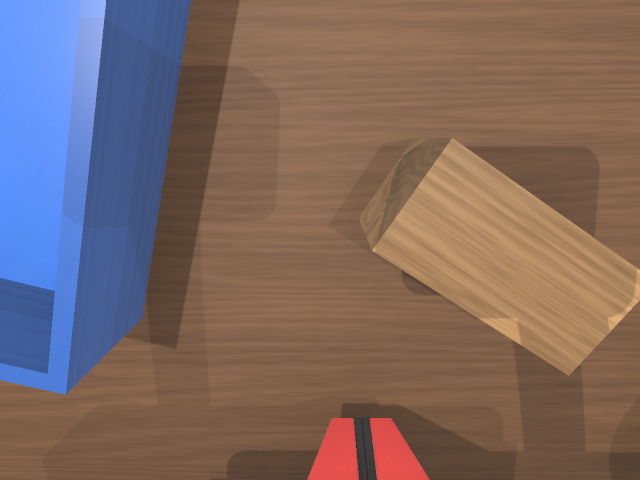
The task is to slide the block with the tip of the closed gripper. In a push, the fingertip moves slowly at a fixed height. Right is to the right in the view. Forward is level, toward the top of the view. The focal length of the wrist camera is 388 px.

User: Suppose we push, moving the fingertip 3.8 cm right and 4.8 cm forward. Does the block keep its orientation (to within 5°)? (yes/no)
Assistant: no
